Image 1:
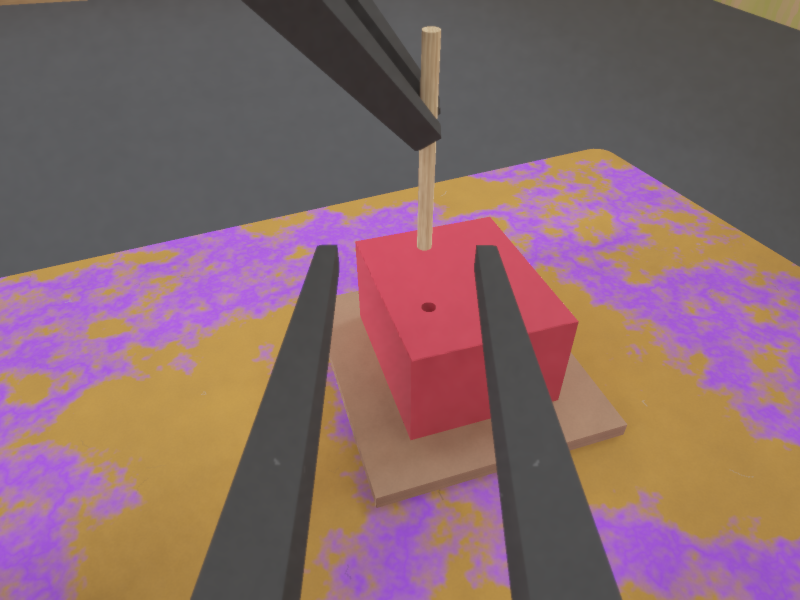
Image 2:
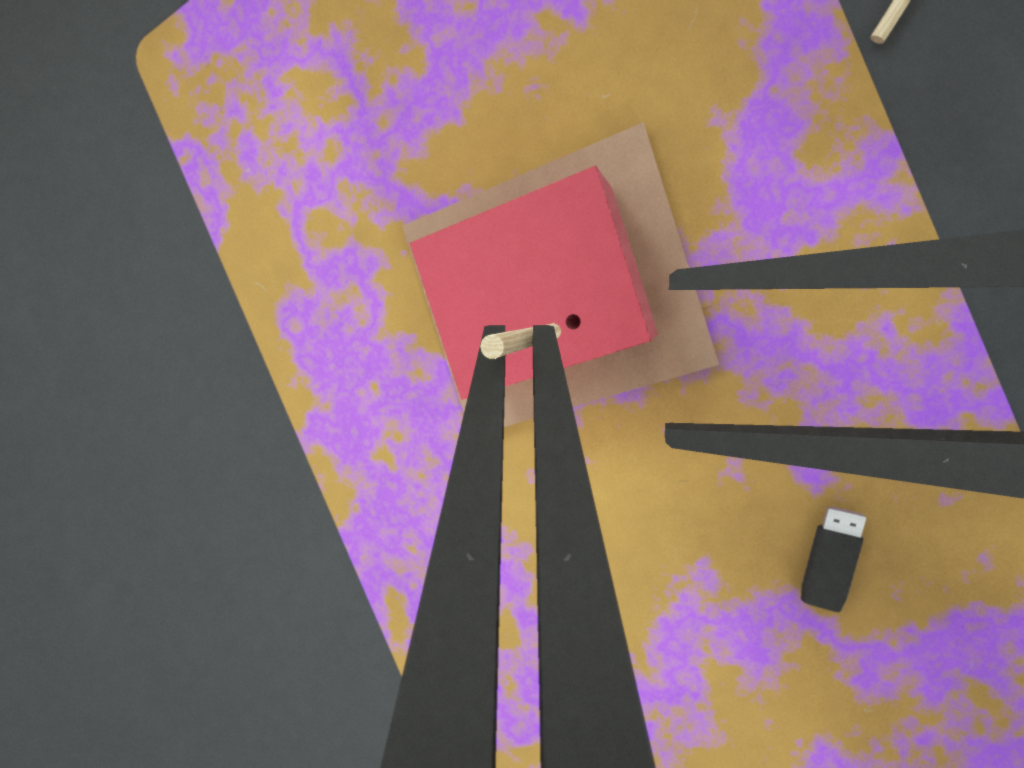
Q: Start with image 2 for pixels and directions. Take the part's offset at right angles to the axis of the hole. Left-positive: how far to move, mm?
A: -1.3 mm

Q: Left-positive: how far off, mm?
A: 1.3 mm

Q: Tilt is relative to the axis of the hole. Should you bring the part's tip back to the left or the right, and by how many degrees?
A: The right, 2°

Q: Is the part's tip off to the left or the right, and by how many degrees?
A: The left, 2°

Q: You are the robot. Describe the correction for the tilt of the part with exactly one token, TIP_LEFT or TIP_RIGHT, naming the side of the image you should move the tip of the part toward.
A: TIP_RIGHT

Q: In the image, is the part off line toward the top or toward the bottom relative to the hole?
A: Toward the bottom
